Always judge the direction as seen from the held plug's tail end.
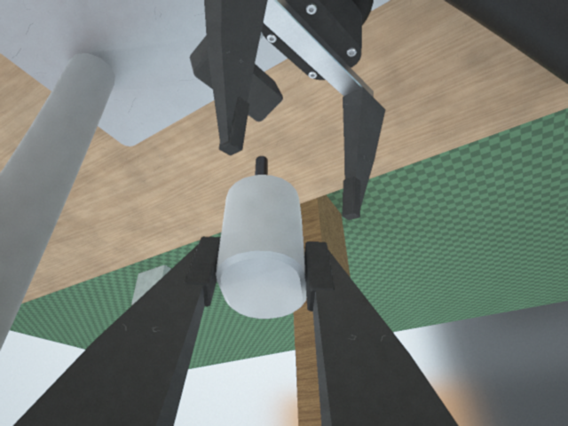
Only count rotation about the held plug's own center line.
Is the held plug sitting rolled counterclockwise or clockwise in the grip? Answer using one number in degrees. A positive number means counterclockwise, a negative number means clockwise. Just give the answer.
+9
